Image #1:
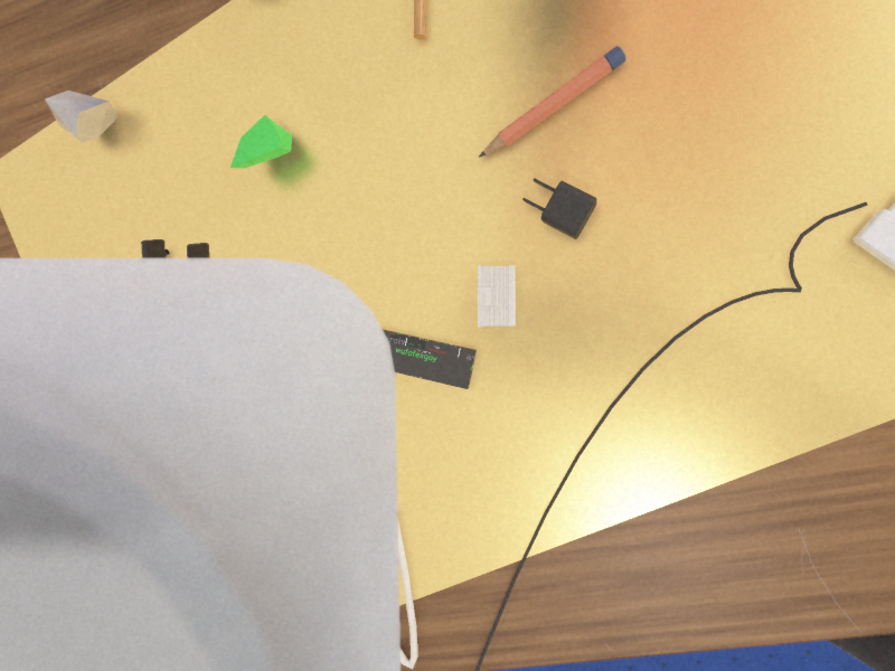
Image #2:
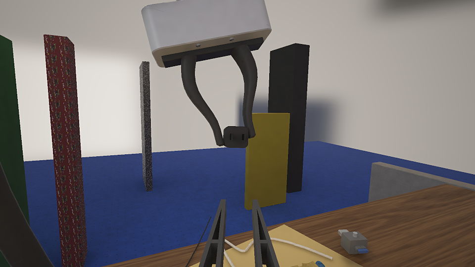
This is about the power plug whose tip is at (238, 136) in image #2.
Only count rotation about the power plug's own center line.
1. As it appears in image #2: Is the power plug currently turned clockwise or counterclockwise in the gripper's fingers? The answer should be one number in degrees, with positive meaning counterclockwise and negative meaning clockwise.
-16

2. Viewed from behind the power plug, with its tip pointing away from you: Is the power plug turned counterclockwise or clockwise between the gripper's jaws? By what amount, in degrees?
counterclockwise, 16°
